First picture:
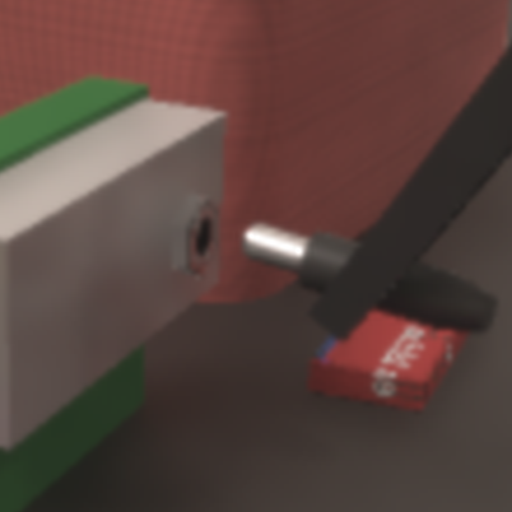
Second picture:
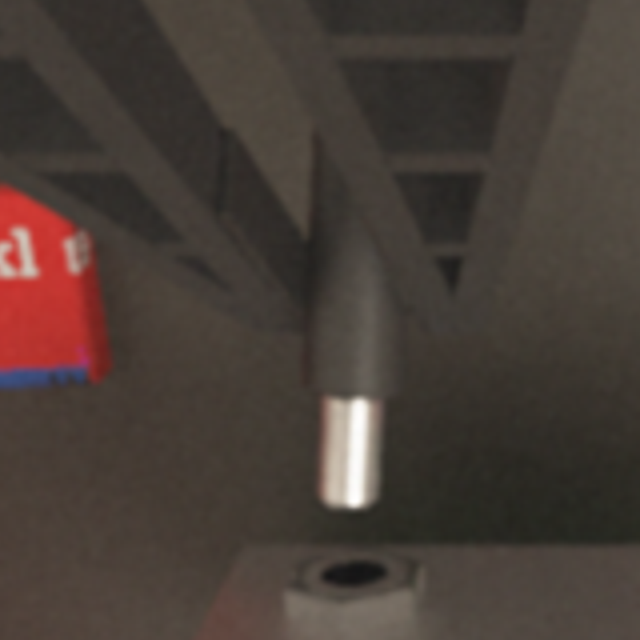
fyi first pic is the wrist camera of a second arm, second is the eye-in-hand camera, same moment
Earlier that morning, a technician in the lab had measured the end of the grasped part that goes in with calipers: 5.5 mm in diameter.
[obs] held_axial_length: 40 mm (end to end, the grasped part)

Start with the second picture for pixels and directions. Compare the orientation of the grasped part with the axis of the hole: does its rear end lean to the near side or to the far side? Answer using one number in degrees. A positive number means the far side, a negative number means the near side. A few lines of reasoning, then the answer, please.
If it were straight, the grasped part would be seen about 68° from end-on
It's seen about 71° from end-on
Its rear end leans 71 - 68 = 3° to the far side, so its tip points to the near side
=> 3
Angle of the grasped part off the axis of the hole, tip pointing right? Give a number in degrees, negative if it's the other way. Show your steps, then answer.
Tip at (347,502)
20 mm back along its center line: (358,285)
If it were straight, that would be at (331,288)
The difference has a component of 27.3 px right
At about 11.68 px/mm, that's 27.3 / 11.68 = 2.3 mm
Its rear end leans asin(2.3 / 20) = 7° that way, so its tip points left
=> -7
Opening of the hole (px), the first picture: (203,237)
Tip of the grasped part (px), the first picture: (248,240)
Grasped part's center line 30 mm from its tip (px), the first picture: (426,295)
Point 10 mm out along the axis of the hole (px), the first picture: (263,248)
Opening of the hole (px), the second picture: (354,574)
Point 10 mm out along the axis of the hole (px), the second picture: (347,473)
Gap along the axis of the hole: 7.5 mm
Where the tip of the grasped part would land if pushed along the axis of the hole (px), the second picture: (352,577)
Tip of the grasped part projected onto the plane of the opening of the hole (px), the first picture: (204,232)
